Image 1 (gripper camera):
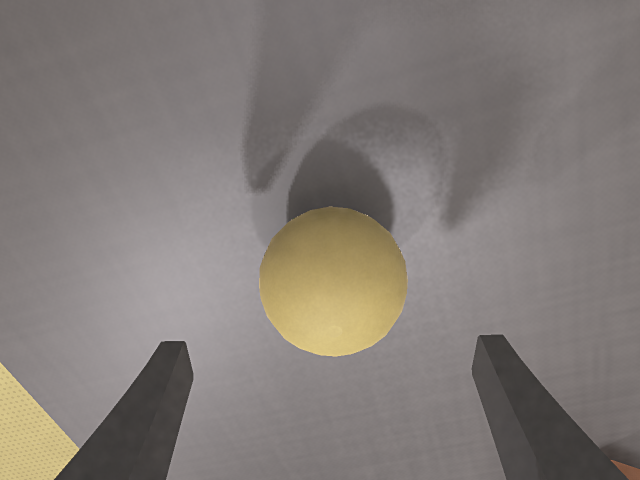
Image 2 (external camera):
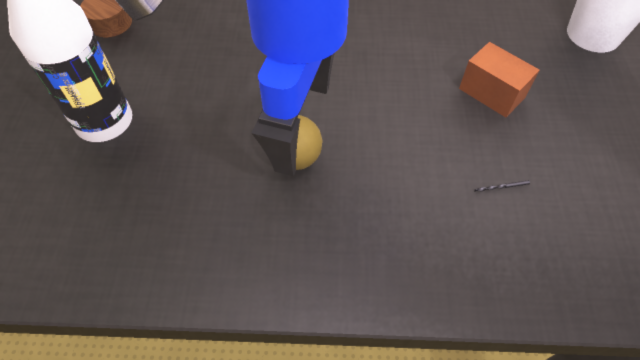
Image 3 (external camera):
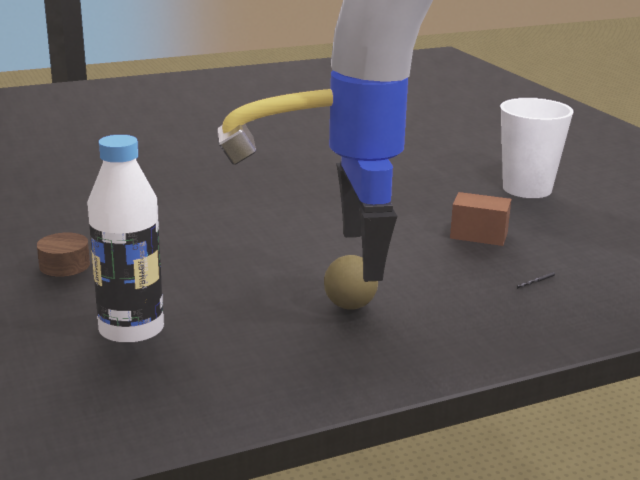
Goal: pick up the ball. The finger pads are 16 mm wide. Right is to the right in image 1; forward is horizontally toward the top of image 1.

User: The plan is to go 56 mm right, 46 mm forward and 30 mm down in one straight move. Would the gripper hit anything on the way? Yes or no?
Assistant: Yes
